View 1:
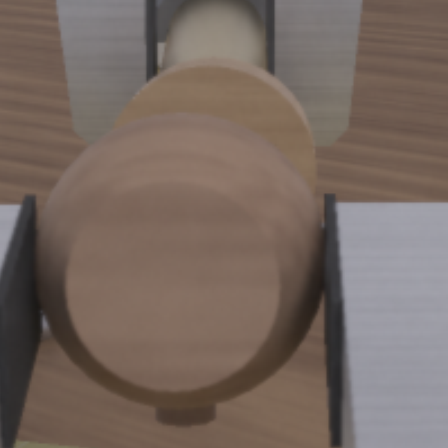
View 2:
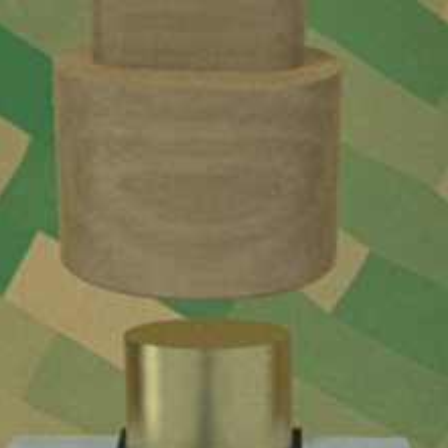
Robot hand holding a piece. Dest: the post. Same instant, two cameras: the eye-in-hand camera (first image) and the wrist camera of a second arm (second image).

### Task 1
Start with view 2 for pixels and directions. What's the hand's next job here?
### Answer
Tilt the piece's back end 8° away from the viewer, pivoting on its leading end. Move the piece 1 mm to the right and 2 mm toward the viewer. Then push it straight on.
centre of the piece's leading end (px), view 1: (215, 156)
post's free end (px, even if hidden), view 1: (209, 127)
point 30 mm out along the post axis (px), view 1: (202, 218)
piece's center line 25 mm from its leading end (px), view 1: (204, 190)
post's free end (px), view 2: (207, 333)
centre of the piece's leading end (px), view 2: (199, 259)
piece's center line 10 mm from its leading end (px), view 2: (198, 107)
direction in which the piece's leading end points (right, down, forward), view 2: [-0.02, 0.90, 0.43]
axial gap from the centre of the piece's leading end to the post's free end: 5 mm
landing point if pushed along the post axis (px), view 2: (200, 328)
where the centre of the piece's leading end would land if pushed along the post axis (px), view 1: (216, 143)

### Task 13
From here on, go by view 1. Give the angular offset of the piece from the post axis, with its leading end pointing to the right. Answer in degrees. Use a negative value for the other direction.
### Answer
1
